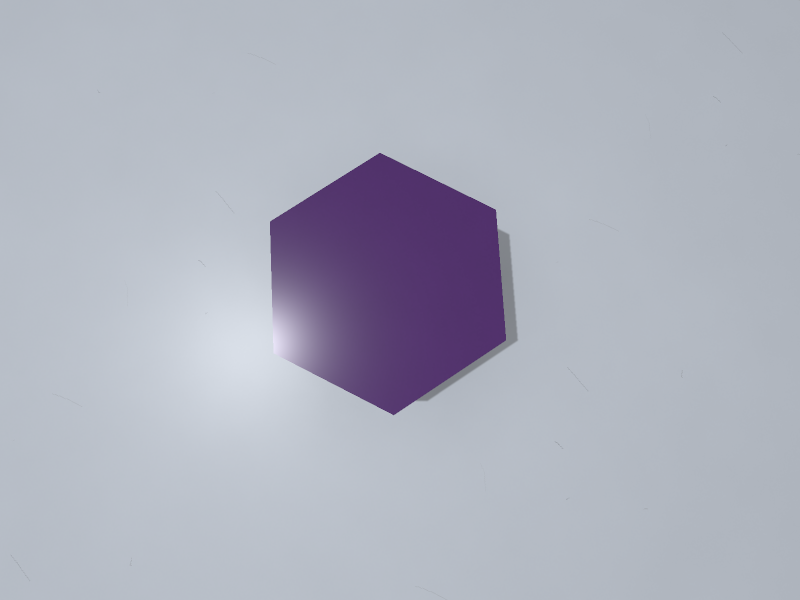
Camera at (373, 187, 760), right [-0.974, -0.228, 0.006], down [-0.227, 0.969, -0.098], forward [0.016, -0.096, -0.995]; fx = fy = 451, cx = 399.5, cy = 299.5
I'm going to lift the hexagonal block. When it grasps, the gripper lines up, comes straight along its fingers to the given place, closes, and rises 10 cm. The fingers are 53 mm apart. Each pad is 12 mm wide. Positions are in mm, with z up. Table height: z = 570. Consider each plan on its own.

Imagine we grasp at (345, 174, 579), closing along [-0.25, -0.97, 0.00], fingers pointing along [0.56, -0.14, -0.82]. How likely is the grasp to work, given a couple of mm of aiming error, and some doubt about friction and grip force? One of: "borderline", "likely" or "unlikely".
unlikely

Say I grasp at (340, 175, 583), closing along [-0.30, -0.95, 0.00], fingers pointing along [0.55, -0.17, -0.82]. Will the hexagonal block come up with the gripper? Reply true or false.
false
